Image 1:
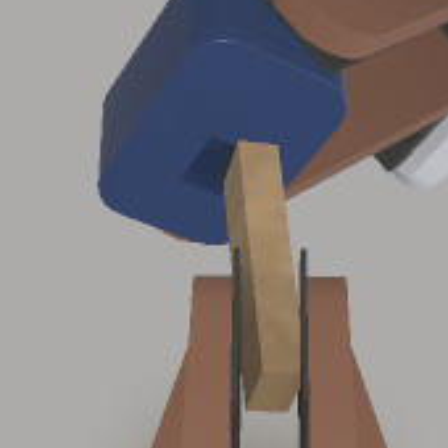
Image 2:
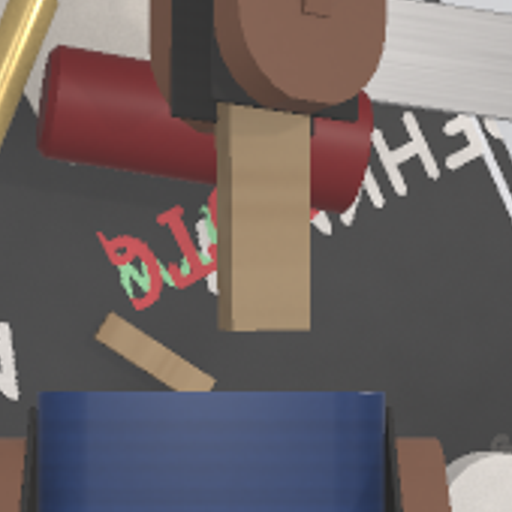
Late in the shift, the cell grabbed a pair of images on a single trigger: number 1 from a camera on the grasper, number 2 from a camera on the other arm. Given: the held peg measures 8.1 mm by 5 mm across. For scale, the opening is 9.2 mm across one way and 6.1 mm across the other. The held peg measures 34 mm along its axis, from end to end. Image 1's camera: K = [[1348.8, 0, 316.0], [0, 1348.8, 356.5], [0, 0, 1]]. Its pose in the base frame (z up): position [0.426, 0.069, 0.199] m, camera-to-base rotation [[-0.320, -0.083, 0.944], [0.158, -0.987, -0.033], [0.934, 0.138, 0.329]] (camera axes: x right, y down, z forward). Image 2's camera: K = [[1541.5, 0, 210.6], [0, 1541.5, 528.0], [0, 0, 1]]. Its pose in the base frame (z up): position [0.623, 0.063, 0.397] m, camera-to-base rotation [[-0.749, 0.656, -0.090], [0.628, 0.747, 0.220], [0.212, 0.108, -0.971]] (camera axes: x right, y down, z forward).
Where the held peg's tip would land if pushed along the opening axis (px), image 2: (263, 392)
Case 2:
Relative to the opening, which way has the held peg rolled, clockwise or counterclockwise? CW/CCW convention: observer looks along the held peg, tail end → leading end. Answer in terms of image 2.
Counterclockwise
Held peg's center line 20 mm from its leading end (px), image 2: (262, 127)
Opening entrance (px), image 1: (216, 166)
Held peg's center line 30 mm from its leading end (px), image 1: (272, 362)
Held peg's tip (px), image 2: (263, 329)
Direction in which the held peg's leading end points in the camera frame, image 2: [0.01, 0.99, 0.15]
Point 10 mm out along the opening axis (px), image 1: (216, 222)
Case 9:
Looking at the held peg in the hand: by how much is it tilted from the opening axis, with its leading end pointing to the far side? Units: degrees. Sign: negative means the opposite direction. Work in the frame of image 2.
4
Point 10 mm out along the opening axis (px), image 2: (185, 293)
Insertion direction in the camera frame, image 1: [-0.05, -0.80, 0.60]
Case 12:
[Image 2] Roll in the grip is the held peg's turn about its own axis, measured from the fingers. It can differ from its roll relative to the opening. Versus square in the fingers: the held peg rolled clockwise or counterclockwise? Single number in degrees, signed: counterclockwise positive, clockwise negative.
-14
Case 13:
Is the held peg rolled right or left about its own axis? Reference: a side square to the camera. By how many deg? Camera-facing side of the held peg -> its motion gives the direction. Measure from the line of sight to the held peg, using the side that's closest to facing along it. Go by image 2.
Right, 18°
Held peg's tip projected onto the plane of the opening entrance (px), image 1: (249, 129)
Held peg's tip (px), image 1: (250, 165)
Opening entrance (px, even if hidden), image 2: (185, 392)
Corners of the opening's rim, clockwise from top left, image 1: (212, 136), (253, 153), (219, 195), (179, 180)
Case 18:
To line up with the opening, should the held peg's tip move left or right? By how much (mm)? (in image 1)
Left, 4.4 mm
